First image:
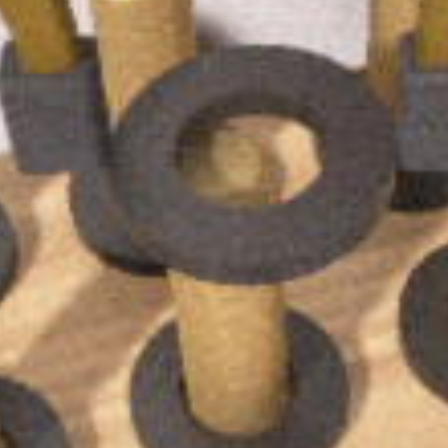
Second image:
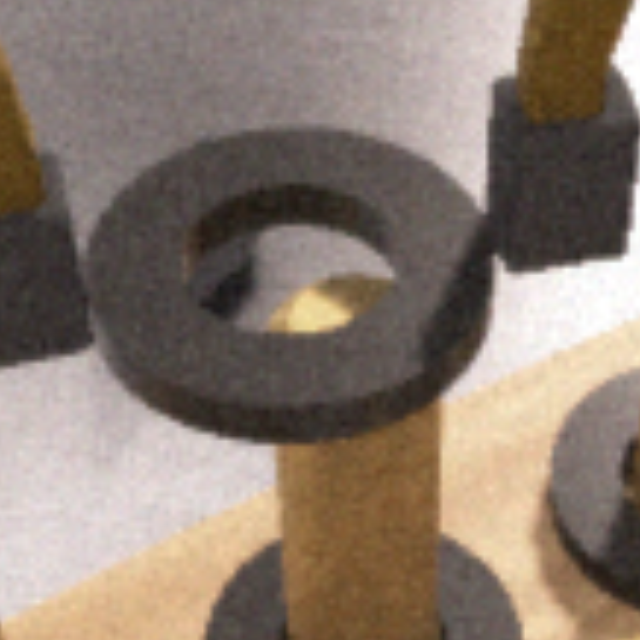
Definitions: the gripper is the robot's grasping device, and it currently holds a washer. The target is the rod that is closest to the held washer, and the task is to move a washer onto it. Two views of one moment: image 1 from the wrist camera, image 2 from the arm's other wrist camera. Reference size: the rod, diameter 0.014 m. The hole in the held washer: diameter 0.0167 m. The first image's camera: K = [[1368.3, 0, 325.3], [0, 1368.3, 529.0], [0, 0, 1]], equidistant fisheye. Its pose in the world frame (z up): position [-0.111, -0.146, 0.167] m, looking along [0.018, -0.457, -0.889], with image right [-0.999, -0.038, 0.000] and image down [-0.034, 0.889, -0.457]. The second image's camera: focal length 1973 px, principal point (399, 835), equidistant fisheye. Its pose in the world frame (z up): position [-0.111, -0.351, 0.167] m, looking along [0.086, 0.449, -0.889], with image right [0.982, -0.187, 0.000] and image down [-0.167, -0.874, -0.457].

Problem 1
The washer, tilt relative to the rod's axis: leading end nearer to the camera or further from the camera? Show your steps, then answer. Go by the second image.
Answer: Leading end at (291, 297)
10 mm back along its center line: (288, 199)
If it were straight, that would be at (285, 205)
The difference has a component of 6.0 px further from the camera
At about 9.55 px/mm, that's 6.0 / 9.55 = 0.6 mm
Its back end leans asin(0.6 / 10) = 3° that way, so its leading end points nearer to the camera
Answer: Nearer
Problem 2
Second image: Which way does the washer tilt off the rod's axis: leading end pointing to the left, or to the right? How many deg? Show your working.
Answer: Leading end at (291, 297)
10 mm back along its center line: (288, 199)
If it were straight, that would be at (285, 205)
The difference has a component of 2.9 px to the right
At about 13.73 px/mm, that's 2.9 / 13.73 = 0.2 mm
Its back end leans asin(0.2 / 10) = 1° that way, so its leading end points to the left
Answer: Left, 1°
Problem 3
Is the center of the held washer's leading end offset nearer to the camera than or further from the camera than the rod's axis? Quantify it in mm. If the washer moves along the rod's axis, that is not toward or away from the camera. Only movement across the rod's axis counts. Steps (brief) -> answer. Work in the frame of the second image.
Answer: The second image: leading end at (291, 297), rod at (354, 321)
The first image: leading end at (253, 171), rod at (216, 162)
Let g be the gap along the axis, d the offset away from the second image's camera, and s the offset to the right in the second image
s ≈ -4.7 mm
In the second image it looks 2.0 mm out along the axis: 0.67 g + 0.74 d + 0.02 s = 2.0
In the first image it looks -1.4 mm out along the axis: 0.68 g - 0.7 d + 0.21 s = -1.4
Solving: g = 1.2 mm, d = 1.7 mm
Answer: Further, 1.7 mm
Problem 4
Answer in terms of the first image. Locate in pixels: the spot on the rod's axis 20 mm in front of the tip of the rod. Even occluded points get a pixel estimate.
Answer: (204, 30)
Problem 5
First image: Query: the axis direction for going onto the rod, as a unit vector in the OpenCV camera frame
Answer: [0.00, 0.46, 0.89]
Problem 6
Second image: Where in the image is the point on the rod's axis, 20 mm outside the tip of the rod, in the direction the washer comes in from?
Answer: (348, 129)
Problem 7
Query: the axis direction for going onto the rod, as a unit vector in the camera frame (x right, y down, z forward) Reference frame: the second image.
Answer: [0.00, 0.46, 0.89]
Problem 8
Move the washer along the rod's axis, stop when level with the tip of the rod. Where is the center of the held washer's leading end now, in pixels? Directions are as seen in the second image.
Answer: (291, 307)
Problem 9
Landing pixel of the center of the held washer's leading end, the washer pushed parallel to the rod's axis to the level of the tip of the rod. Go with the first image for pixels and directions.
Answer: (254, 178)
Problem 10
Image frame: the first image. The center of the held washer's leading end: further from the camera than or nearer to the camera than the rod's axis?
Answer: Nearer
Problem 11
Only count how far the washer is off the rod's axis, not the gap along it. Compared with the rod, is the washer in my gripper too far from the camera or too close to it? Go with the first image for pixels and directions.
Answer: It's too close to the camera.
